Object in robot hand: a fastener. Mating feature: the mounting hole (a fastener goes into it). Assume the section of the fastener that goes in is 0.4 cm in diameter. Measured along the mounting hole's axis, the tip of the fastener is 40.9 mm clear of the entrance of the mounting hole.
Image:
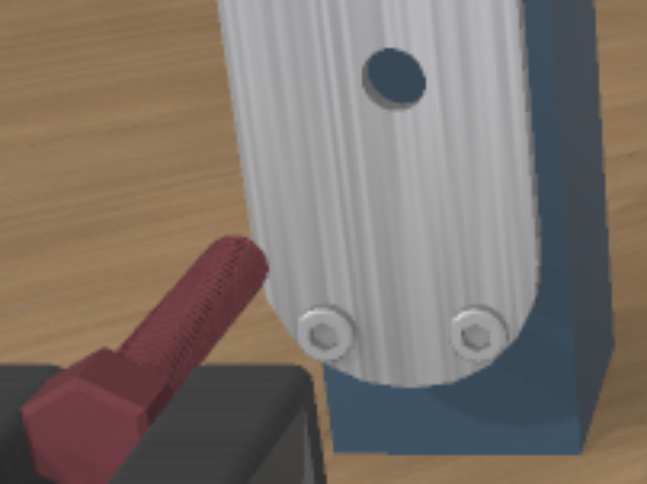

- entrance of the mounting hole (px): (393, 80)
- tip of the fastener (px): (237, 263)
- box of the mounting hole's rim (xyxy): [361, 48, 425, 110]
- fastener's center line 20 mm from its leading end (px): (119, 405)
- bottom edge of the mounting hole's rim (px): (396, 111)
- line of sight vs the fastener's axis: 28°
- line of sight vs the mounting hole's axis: 21°
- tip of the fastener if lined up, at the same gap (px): (239, 264)
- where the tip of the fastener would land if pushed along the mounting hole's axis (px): (392, 79)
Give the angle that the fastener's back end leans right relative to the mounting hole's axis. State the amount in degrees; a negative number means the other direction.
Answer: 0
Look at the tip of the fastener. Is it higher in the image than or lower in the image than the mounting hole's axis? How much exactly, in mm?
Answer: 0.0 mm
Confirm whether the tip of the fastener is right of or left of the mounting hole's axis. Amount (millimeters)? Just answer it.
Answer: left, 0.1 mm
